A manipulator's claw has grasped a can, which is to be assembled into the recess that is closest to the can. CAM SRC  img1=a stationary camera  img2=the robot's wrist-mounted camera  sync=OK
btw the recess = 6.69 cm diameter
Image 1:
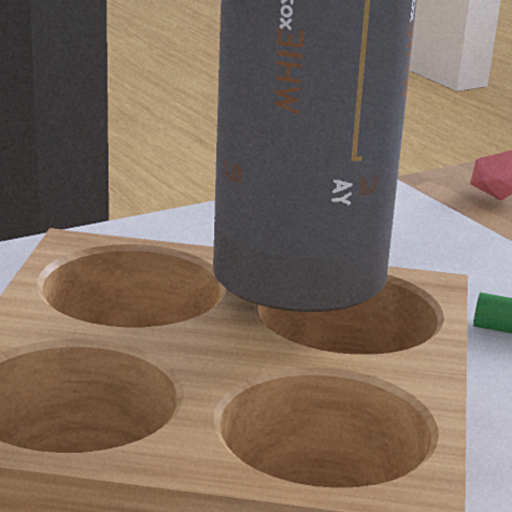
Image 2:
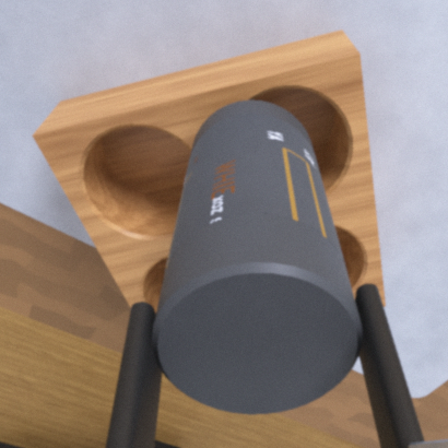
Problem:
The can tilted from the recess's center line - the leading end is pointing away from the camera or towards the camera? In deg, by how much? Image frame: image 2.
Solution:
1° away
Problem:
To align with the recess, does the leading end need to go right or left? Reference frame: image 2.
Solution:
right
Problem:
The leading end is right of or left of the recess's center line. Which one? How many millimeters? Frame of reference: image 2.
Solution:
19.6 mm left
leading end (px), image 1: (299, 276)
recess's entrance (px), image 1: (348, 307)
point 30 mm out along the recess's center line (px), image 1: (355, 233)
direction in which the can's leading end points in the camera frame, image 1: [-0.05, 0.86, 0.51]
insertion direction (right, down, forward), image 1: [-0.06, 0.85, 0.52]
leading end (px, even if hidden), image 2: (253, 161)
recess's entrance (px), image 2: (288, 153)
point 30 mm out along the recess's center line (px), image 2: (293, 178)
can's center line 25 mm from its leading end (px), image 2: (253, 182)
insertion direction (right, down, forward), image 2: [-0.08, -0.65, 0.76]
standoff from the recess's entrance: 8.8 mm
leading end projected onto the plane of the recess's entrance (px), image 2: (252, 154)
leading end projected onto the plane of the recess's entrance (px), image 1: (298, 297)
